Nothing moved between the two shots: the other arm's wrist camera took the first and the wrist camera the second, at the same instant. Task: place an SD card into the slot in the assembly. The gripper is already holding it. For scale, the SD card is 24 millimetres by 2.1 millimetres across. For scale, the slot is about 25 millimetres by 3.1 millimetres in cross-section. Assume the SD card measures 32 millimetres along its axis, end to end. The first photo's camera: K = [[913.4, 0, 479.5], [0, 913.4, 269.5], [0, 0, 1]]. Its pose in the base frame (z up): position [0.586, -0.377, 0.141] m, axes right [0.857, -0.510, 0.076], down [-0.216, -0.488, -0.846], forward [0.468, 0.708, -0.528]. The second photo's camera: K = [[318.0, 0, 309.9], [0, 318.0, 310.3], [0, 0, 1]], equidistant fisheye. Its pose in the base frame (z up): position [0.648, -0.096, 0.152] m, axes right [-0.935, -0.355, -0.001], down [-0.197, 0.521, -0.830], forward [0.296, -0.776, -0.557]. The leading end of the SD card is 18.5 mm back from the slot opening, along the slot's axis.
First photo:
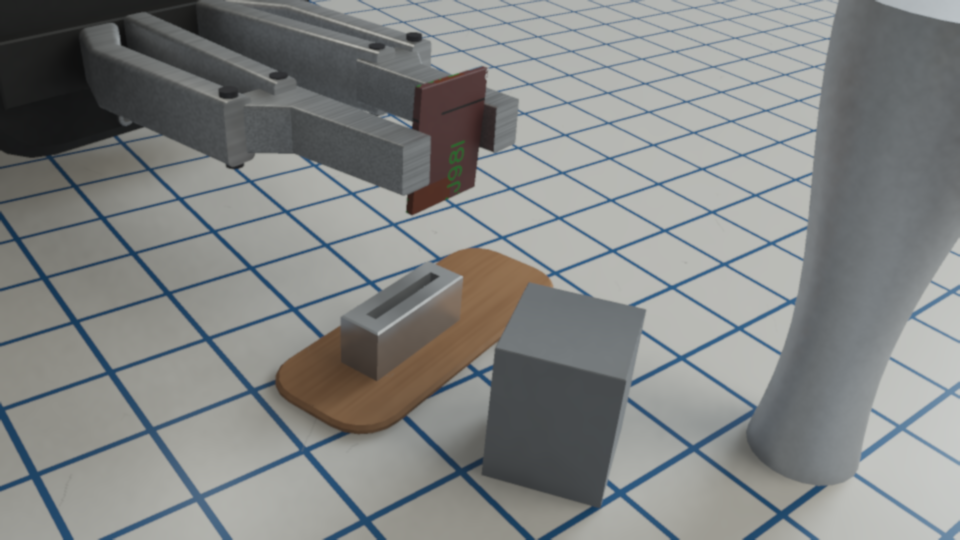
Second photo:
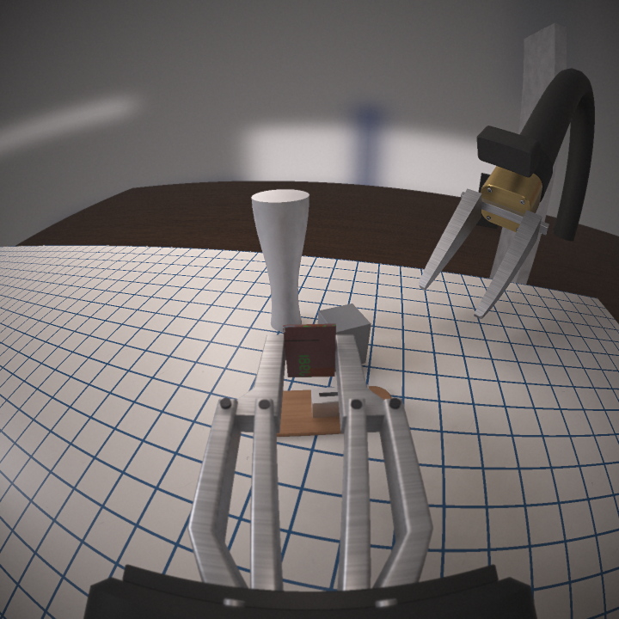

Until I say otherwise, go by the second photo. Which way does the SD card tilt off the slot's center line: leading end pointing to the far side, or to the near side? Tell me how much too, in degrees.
1° to the near side

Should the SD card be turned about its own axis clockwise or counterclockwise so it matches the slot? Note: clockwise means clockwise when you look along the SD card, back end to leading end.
counterclockwise

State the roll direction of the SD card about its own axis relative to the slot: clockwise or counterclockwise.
clockwise

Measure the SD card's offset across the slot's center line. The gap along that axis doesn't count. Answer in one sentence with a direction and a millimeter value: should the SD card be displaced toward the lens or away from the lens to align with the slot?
It should be displaced 5 mm away from the lens.

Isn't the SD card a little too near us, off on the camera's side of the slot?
Yes

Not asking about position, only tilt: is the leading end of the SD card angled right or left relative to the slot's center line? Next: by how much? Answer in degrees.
2° right

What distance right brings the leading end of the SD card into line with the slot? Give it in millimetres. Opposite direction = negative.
17

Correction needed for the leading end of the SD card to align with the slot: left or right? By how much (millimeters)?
17 mm right
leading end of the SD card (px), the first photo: (441, 199)
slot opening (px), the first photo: (404, 294)
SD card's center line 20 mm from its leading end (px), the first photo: (448, 124)
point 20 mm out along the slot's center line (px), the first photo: (407, 223)
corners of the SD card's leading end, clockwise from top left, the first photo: (405, 213), (468, 184), (474, 187), (412, 216)
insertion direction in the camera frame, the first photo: [-0.08, 0.85, 0.53]
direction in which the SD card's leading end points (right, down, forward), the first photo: [-0.11, 0.85, 0.52]
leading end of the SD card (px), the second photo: (311, 376)
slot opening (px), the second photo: (341, 393)
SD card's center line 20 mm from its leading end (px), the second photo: (310, 345)
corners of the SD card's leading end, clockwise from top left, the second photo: (288, 374), (334, 374), (334, 376), (287, 377)
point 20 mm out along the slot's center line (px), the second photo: (343, 368)
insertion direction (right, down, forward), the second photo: [0.00, 0.83, 0.56]
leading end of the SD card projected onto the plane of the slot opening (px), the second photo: (311, 399)
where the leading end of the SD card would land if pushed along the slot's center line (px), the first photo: (437, 263)

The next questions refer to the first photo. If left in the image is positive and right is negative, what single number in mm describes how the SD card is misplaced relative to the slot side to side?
-8 mm

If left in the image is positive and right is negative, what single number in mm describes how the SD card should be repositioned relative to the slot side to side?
+8 mm
